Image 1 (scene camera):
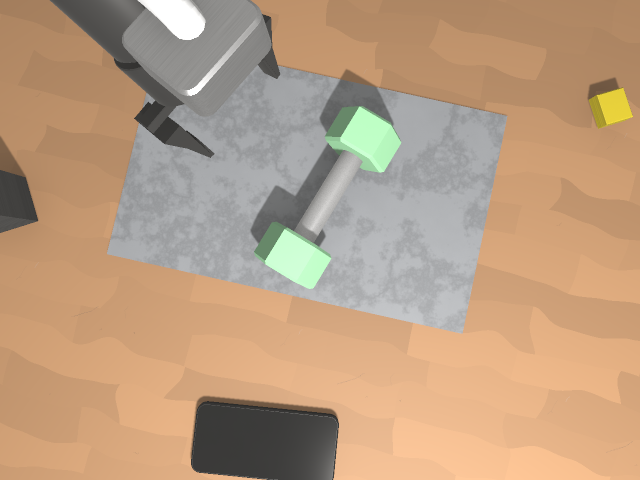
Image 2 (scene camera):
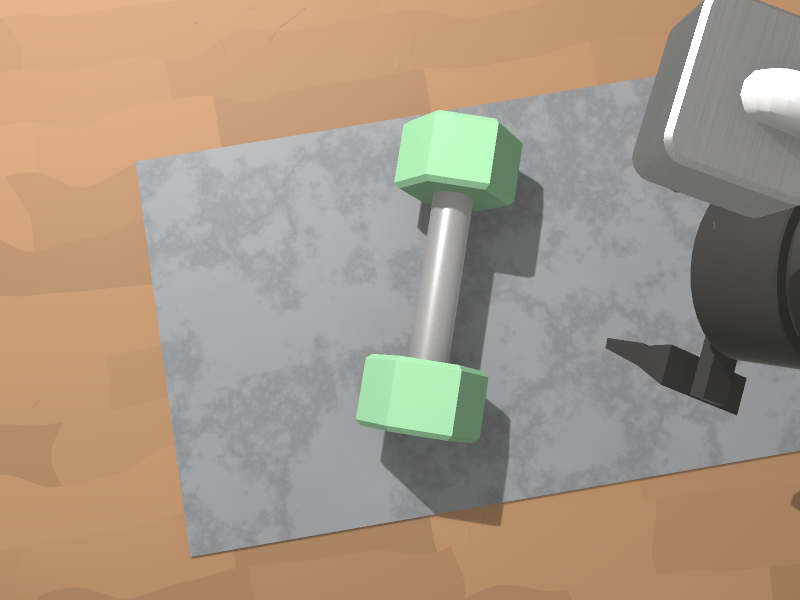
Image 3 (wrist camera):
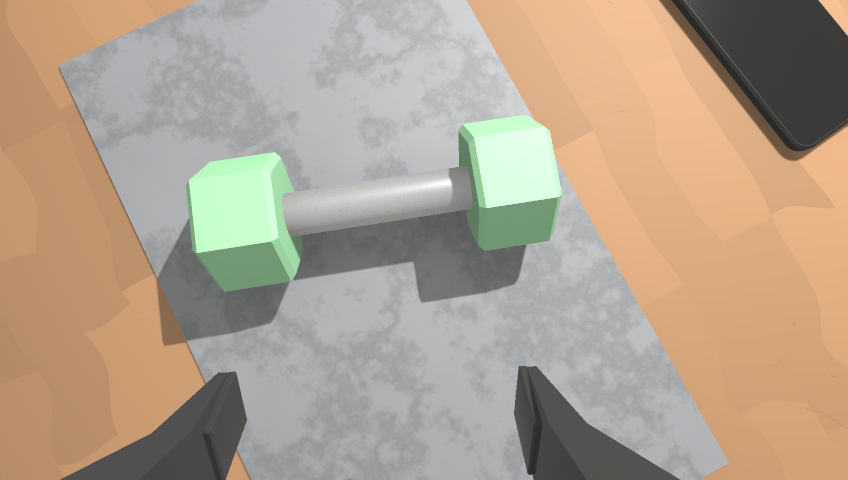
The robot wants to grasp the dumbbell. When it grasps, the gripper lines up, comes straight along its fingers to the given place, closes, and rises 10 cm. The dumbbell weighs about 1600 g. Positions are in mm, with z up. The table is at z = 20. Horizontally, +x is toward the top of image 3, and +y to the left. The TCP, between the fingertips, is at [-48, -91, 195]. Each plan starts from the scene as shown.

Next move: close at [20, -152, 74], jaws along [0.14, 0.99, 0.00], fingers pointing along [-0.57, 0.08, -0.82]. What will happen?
It slips out of the fingers as they lift.

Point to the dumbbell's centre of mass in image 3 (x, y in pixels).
[378, 201]

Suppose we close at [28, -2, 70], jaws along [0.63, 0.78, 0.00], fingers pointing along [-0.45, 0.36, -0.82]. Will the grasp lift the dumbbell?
No

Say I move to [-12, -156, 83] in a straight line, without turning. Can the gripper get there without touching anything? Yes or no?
Yes
